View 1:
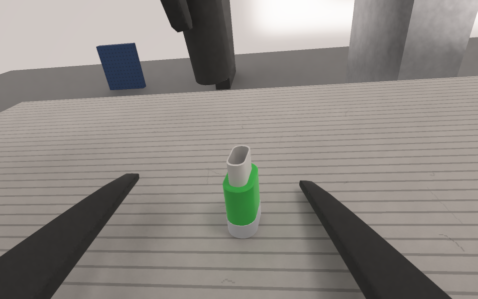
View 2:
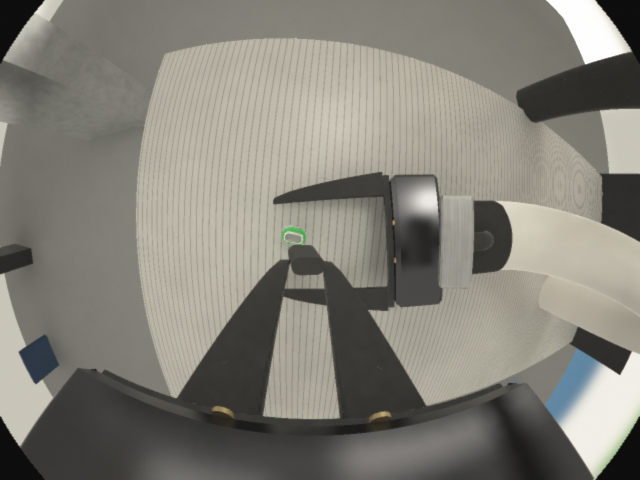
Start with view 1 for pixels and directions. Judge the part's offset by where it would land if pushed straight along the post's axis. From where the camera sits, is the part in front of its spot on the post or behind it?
in front
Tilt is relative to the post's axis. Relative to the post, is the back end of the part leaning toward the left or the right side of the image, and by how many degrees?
Toward the left side, 5 degrees
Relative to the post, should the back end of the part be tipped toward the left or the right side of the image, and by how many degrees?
Toward the right side, 5 degrees
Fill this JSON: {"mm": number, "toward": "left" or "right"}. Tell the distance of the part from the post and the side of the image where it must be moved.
{"mm": 6, "toward": "right"}
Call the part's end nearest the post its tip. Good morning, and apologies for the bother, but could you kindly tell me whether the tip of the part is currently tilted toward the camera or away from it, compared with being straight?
Away
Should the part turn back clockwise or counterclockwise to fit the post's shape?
clockwise
